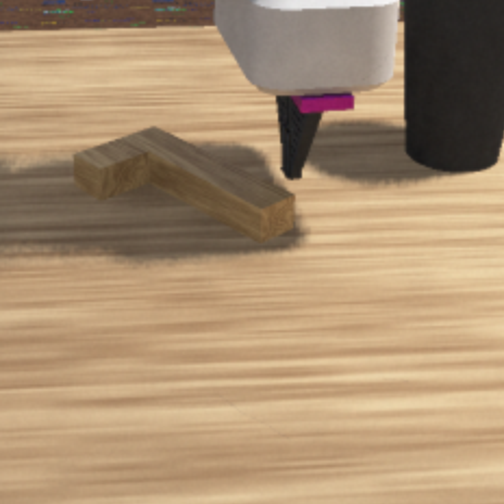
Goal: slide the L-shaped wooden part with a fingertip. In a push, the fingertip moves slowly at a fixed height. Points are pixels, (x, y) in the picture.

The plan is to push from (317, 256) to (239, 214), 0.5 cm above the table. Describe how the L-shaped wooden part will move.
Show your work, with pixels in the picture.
In the picture, it goes mostly left.
The center of mass is at (181, 177). Projected to the push's height, it's at (181, 183).
The push's line passes through the center of mass.
Pushing left, through the center of mass, slides it with almost no turn.
Answer: It slides along with almost no turn.
